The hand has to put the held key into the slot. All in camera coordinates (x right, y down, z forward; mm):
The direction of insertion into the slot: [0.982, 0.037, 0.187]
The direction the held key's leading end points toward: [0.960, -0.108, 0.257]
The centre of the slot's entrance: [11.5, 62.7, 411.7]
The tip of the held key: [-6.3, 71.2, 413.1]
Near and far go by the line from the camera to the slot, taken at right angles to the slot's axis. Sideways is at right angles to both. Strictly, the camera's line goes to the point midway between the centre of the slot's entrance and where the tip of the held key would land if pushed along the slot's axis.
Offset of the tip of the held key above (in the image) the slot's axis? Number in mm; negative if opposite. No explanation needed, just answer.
-8.3
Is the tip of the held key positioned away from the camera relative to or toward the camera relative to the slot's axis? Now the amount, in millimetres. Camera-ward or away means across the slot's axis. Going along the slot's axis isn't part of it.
away, 6.1 mm
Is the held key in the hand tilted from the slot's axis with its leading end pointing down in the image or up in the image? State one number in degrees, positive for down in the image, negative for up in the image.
-8.9
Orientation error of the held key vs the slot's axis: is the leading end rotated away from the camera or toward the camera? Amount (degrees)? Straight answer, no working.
away, 2.8 deg
